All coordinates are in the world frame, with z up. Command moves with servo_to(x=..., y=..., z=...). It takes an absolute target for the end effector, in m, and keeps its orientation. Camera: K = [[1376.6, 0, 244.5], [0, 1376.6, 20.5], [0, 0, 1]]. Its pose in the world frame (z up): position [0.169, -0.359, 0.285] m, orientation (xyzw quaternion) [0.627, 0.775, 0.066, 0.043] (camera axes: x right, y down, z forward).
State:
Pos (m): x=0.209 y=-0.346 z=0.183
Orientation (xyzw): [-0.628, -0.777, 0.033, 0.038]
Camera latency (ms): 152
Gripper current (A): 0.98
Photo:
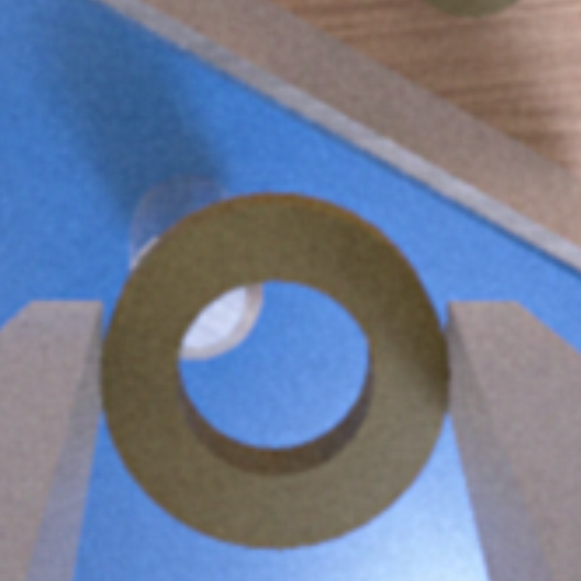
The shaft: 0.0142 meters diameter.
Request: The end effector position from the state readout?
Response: x=0.209 y=-0.346 z=0.183

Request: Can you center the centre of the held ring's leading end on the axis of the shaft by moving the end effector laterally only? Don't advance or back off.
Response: servo_to(x=0.214, y=-0.350, z=0.184)
